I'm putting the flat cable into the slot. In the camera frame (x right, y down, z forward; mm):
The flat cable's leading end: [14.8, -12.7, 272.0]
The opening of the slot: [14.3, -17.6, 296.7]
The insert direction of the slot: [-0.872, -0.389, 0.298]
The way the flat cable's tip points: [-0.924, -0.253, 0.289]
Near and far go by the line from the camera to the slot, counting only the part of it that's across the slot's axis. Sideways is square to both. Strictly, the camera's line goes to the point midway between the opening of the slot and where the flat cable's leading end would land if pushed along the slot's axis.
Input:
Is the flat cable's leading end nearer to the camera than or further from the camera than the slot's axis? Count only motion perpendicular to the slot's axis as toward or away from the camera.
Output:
nearer

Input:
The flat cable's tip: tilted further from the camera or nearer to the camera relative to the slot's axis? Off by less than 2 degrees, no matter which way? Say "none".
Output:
none

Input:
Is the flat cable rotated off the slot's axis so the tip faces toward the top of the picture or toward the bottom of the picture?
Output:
down
